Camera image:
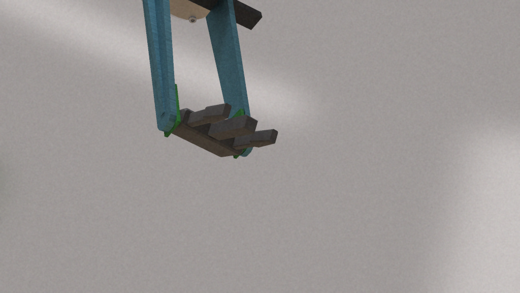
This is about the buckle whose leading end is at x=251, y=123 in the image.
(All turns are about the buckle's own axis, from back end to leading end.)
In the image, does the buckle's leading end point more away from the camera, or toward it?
toward
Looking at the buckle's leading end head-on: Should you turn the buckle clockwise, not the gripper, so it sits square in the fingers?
no
